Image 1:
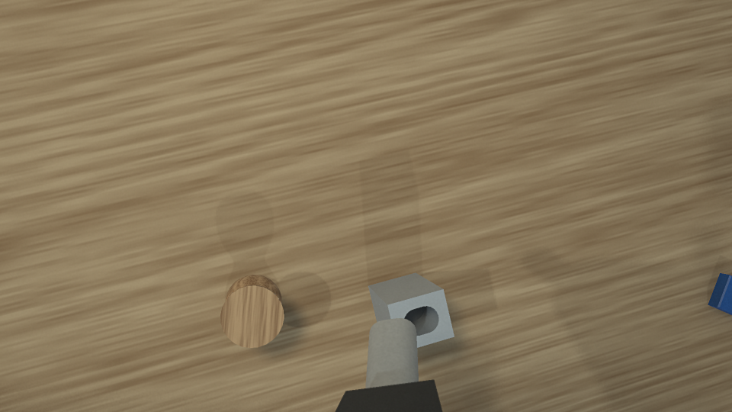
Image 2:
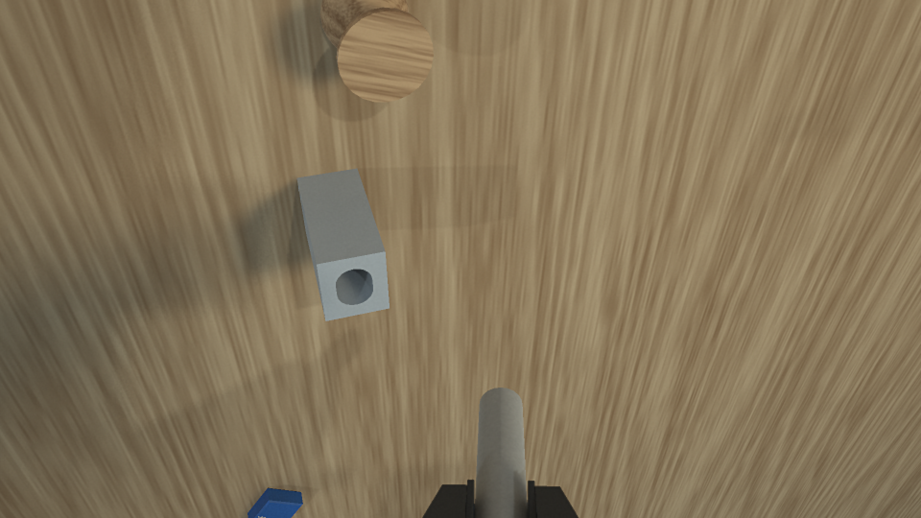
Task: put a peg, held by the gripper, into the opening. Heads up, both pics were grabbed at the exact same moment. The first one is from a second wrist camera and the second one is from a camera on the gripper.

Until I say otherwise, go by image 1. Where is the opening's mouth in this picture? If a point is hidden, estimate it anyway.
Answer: (421, 321)

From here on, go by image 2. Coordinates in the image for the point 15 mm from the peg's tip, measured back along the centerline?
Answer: (500, 467)

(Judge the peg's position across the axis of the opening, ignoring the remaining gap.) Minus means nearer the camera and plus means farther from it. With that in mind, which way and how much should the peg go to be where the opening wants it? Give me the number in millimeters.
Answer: +16.5 mm

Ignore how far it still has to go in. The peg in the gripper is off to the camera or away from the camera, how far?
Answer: To the camera, 16.5 mm.

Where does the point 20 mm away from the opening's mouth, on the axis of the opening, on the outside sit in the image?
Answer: (370, 343)

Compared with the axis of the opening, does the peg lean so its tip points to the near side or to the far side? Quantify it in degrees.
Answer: 21° to the far side

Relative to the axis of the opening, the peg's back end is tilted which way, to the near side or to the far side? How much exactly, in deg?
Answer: 21° to the near side

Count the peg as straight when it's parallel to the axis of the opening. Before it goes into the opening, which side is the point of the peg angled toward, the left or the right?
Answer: It's angled toward the right.

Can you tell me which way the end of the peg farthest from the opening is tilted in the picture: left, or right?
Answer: Left

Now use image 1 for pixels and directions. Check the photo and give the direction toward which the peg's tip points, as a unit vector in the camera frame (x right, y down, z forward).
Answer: [0.05, -0.41, 0.91]

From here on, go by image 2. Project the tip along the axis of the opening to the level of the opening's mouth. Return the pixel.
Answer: (419, 214)

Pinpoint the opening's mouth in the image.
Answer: (354, 287)

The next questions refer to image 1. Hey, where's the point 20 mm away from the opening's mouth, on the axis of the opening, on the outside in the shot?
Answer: (438, 335)

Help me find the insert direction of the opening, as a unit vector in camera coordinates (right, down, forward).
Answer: [-0.17, -0.03, 0.99]

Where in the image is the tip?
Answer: (392, 333)

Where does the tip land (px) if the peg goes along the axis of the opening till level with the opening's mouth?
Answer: (353, 287)

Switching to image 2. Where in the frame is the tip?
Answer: (500, 412)

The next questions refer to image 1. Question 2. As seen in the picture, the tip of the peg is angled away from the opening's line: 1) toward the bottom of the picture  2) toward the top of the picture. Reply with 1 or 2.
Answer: 2

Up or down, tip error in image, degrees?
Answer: Up 23°
